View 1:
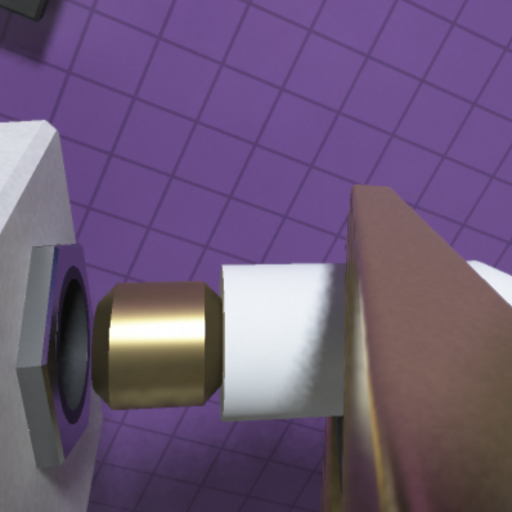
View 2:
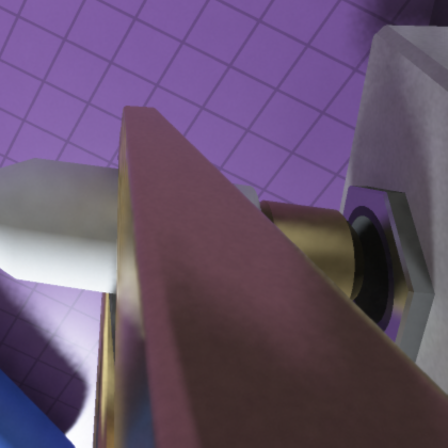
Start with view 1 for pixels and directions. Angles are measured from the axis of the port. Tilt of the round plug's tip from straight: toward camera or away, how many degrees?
Toward, 3°

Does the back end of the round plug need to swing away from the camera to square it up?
No

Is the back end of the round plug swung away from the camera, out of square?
Yes

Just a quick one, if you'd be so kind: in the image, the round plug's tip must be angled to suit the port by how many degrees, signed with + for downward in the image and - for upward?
+4°

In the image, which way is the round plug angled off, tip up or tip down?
Tip up
